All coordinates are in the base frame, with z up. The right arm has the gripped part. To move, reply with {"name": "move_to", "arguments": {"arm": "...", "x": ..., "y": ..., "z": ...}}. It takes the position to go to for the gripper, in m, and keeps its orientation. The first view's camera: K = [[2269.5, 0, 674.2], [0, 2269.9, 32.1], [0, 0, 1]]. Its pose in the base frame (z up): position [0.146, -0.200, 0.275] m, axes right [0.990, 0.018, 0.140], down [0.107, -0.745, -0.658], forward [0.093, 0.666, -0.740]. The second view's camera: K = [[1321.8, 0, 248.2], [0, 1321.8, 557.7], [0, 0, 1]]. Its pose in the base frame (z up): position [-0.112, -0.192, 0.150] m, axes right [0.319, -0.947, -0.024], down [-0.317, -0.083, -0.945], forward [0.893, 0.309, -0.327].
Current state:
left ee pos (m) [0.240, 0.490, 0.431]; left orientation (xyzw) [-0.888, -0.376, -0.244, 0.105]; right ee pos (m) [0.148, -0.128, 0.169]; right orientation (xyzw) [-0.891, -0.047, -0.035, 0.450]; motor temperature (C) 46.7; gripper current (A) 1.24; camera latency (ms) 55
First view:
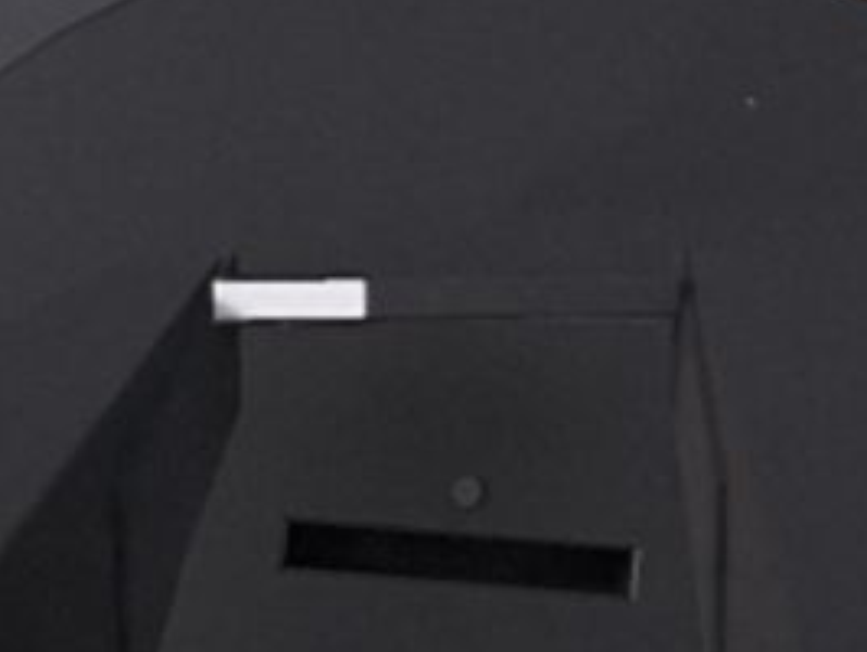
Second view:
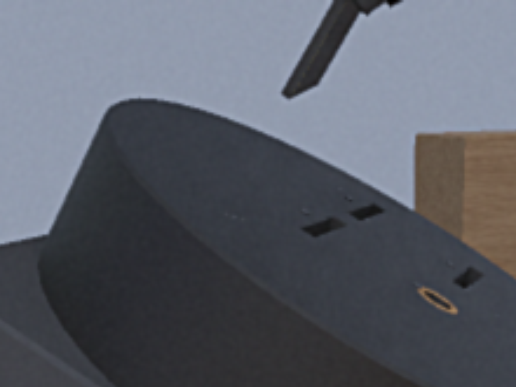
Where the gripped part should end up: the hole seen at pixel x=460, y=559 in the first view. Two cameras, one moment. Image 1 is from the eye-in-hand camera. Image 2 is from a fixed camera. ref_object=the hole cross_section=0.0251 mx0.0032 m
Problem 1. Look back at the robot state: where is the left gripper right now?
[0.240, 0.490, 0.431]

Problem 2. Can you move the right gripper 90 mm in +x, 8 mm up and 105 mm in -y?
{"name": "move_to", "arguments": {"arm": "right", "x": 0.238, "y": -0.233, "z": 0.177}}
